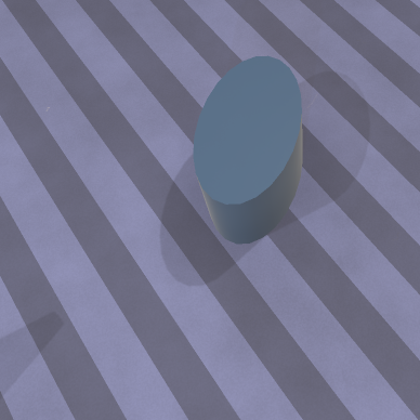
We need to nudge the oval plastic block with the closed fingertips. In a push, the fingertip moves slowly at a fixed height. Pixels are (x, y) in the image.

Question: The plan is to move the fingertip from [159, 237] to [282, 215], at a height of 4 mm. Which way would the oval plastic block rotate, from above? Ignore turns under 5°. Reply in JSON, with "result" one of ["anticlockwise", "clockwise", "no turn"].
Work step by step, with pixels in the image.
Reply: In the image, it goes mostly right.
The center of mass is at [252, 149]. Projected to the push's height, it's at [255, 166].
The push's line passes below the center of mass.
Pushing right, below the center of mass, turns it counterclockwise.
Answer: {"result": "anticlockwise"}
